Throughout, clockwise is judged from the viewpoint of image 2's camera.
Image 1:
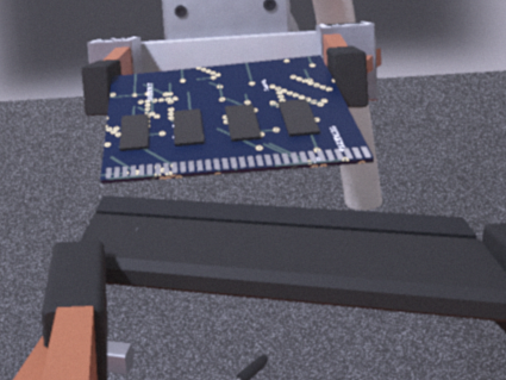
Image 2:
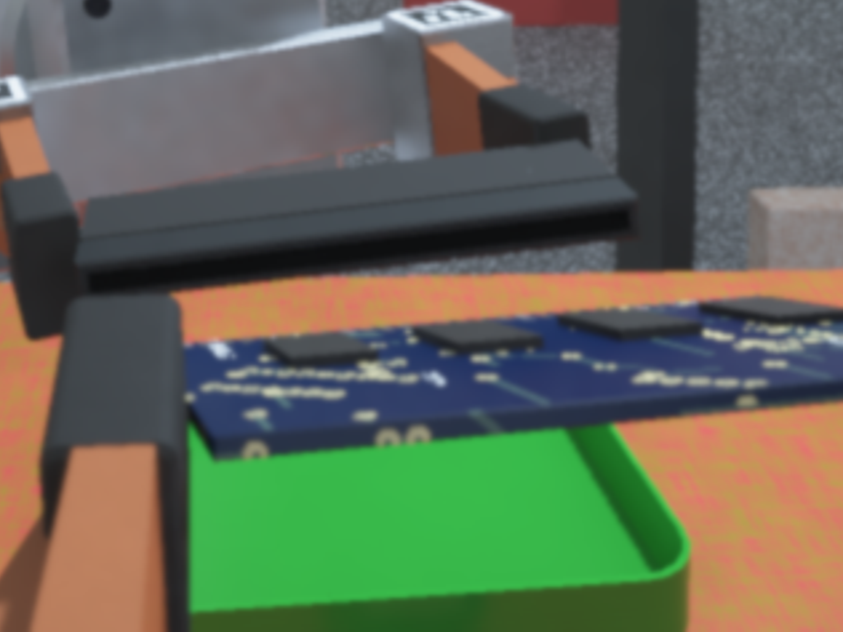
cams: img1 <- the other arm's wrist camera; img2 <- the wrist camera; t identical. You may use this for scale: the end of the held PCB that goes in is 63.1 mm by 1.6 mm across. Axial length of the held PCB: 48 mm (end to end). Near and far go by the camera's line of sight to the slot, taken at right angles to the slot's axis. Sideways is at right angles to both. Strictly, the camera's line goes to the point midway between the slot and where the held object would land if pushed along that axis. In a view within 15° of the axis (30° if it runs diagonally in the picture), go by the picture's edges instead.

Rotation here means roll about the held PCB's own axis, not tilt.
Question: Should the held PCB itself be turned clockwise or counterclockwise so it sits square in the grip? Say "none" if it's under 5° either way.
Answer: none
